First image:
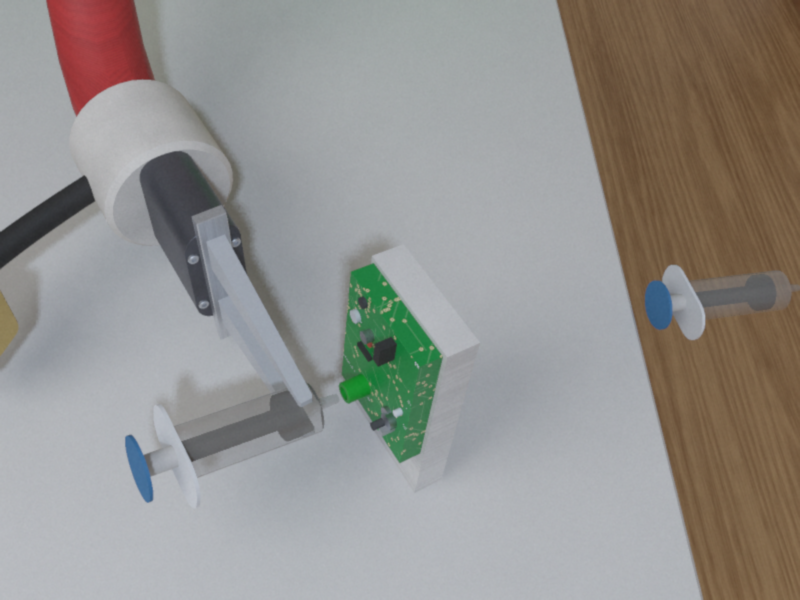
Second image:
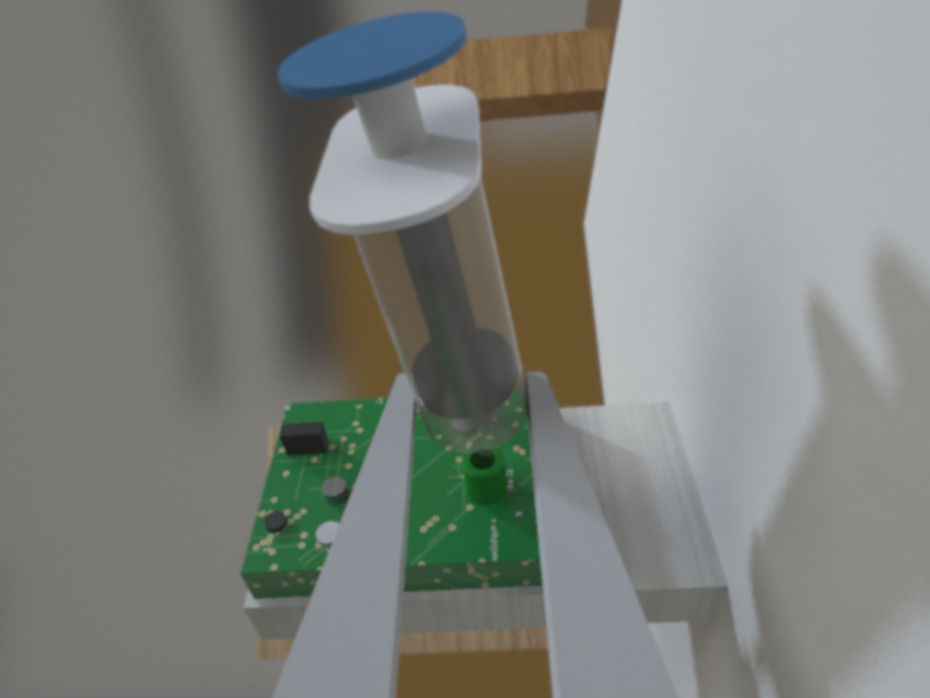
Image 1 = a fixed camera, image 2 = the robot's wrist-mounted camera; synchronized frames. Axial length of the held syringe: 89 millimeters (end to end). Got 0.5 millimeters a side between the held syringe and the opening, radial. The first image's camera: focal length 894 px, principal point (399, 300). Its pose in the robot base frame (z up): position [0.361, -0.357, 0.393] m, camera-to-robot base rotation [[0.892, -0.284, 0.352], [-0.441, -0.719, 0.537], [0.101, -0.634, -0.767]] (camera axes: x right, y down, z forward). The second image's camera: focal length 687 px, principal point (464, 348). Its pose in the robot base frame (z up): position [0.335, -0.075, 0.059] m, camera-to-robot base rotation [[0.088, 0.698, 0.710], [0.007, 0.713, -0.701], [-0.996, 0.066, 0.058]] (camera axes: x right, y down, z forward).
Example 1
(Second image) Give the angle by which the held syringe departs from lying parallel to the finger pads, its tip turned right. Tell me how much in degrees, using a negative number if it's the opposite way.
11
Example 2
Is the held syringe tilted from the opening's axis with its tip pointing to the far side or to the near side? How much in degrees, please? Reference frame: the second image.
0°
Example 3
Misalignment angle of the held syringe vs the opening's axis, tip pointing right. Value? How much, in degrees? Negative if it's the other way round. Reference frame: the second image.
7
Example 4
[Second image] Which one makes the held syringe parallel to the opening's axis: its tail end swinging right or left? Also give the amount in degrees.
7° right
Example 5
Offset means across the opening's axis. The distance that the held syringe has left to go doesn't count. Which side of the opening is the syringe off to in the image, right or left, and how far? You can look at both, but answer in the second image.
Right, 1 mm
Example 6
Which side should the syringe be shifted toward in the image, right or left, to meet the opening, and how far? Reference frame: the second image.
Left, 1 mm
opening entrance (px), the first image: (343, 393)
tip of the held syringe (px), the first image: (337, 398)
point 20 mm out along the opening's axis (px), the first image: (302, 411)
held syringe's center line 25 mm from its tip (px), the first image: (285, 416)
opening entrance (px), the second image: (482, 459)
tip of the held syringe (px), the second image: (487, 448)
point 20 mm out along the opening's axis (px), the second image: (475, 396)
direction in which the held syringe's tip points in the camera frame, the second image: [0.21, 0.74, 0.65]
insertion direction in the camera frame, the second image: [0.09, 0.75, 0.65]
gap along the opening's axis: 3 mm
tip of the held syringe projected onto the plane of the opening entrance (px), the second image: (488, 458)
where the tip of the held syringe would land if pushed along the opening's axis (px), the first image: (343, 395)
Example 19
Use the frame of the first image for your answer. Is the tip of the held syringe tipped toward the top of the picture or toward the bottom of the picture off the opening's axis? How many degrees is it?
4° down
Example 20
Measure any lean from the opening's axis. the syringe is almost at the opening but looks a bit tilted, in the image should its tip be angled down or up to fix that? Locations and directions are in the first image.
its tip should be angled up.
